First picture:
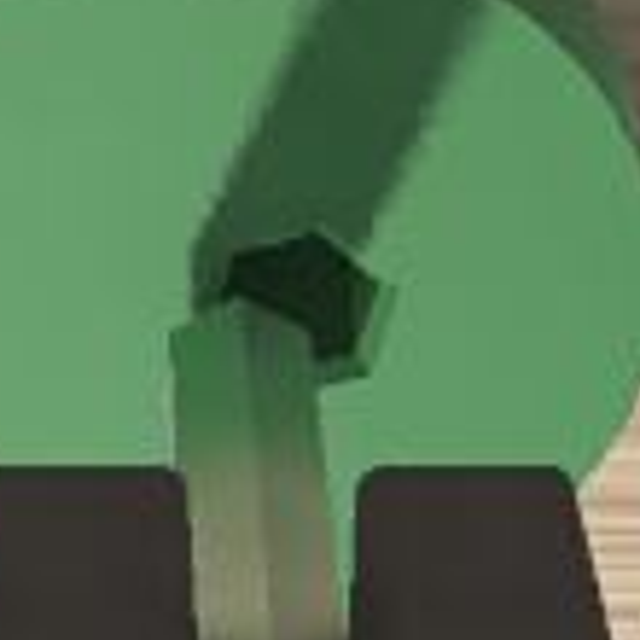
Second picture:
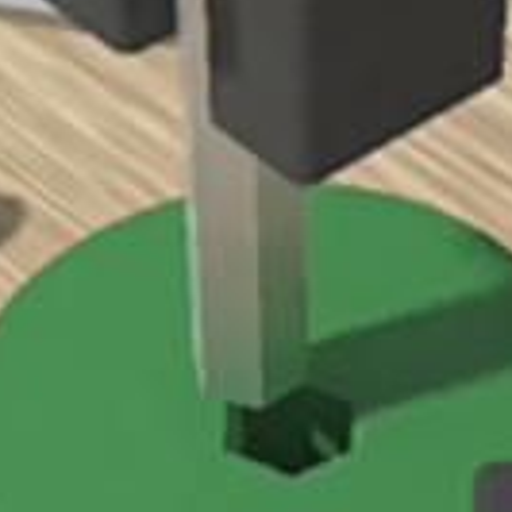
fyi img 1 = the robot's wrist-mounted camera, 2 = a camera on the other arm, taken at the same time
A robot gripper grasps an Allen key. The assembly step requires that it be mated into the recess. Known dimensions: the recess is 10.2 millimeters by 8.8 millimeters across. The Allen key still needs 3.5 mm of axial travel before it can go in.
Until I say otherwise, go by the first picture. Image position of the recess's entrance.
(296, 313)

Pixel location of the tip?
(237, 362)

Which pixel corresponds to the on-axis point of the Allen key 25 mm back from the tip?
(259, 601)

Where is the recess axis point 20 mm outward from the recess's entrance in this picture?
(314, 516)

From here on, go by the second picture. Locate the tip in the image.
(251, 372)

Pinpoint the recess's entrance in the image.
(295, 419)

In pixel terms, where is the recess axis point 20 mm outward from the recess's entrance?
(275, 233)

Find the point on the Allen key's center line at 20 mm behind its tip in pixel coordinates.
(245, 173)

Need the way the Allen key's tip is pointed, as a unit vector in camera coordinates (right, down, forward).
[-0.04, 0.73, 0.68]

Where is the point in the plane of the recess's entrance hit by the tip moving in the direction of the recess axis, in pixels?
(254, 403)

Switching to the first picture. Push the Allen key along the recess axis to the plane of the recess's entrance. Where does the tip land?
(235, 329)

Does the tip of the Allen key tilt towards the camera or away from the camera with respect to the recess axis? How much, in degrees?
Away, 4°

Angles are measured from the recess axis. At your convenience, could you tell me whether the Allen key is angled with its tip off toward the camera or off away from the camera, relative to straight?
Away

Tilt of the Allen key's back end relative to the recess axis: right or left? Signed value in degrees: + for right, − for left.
+1

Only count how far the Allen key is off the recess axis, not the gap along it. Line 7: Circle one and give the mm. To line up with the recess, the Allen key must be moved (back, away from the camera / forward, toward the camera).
Forward, toward the camera, 0.8 mm

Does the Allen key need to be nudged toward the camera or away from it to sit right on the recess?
Toward it

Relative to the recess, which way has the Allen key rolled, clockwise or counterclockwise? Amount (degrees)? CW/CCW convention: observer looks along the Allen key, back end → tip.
Counterclockwise, 13°
